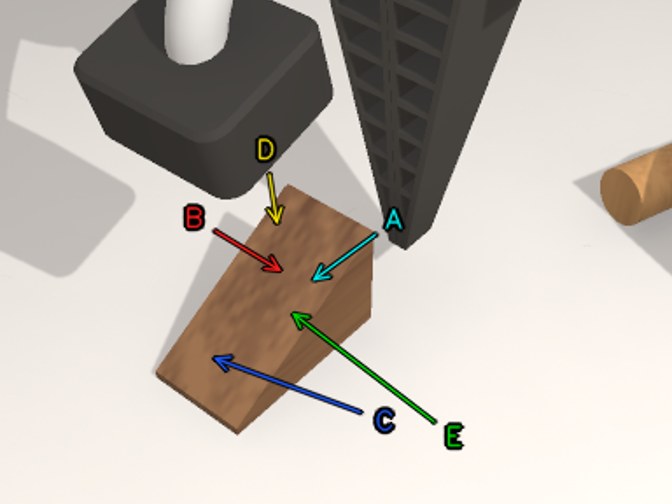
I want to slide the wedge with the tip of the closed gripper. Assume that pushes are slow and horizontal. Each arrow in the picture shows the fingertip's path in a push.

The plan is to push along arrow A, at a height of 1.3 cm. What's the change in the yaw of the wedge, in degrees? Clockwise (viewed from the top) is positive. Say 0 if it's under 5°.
0
